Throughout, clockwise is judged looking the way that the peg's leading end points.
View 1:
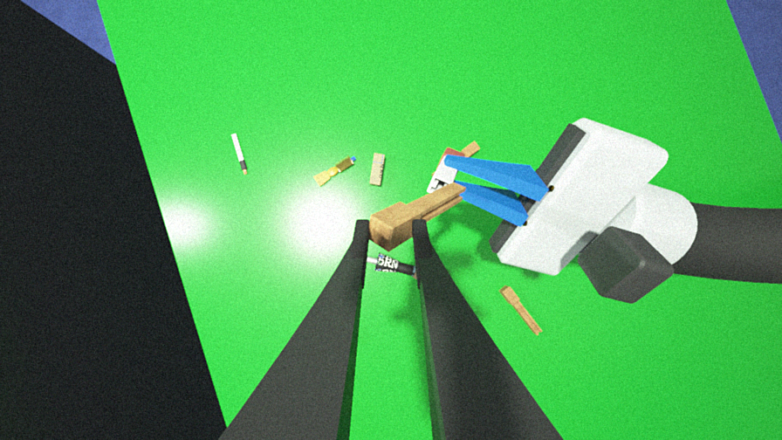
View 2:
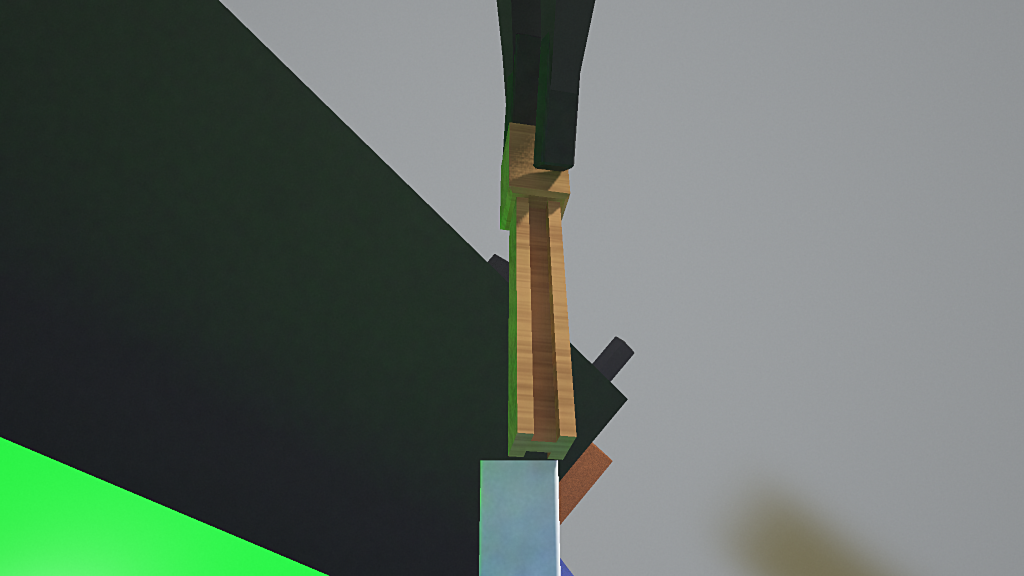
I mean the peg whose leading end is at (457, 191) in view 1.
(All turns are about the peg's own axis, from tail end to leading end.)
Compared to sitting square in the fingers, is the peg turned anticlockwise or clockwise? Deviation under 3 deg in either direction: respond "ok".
Clockwise
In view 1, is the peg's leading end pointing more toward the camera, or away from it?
Away
